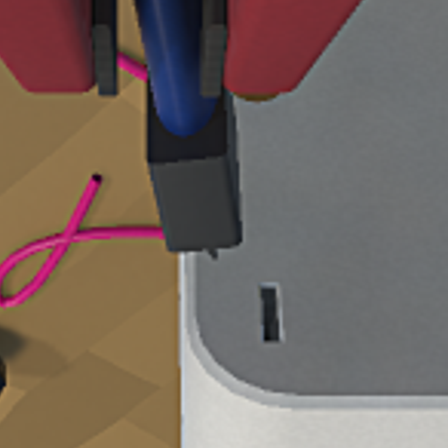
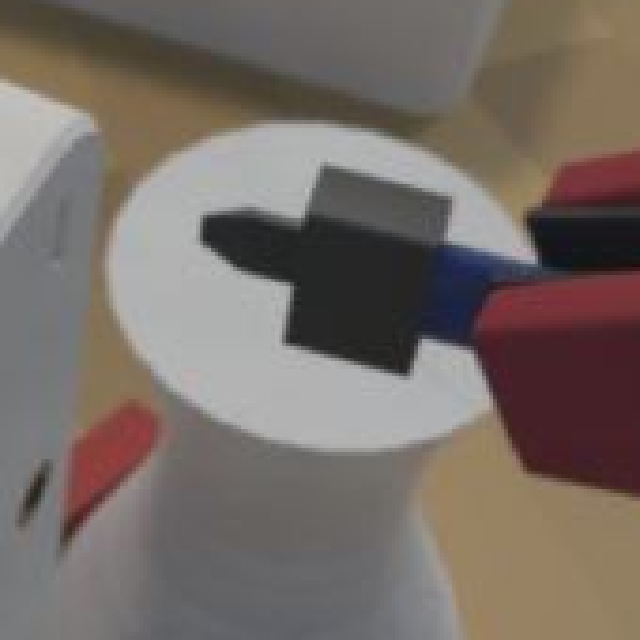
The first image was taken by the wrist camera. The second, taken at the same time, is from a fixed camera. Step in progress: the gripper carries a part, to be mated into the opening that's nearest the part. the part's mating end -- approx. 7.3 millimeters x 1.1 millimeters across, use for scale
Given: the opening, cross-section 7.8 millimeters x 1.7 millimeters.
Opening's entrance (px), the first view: (270, 311)
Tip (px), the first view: (214, 247)
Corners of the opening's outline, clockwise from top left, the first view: (261, 284), (276, 284), (280, 340), (264, 340)
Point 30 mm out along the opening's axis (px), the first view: (293, 96)
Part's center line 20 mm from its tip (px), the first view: (186, 97)
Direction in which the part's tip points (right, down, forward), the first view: [0.16, 0.58, 0.80]
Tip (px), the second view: (200, 227)
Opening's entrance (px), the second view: (62, 231)
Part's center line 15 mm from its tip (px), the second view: (367, 272)
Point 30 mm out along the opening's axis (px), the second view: (381, 363)
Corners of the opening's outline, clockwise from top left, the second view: (69, 194), (63, 255), (54, 267), (60, 207)
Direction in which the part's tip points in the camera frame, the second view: [-0.95, -0.25, 0.20]
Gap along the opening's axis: 10.3 mm
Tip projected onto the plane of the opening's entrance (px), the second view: (94, 184)
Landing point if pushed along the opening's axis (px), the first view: (211, 312)

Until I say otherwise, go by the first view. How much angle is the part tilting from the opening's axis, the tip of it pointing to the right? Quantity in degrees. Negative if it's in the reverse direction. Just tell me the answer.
9

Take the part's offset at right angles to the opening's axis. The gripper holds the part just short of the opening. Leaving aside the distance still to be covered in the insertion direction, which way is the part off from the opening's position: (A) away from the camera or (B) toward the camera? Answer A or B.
B

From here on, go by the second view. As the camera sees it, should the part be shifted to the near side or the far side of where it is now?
the near side

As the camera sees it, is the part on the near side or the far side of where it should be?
the far side
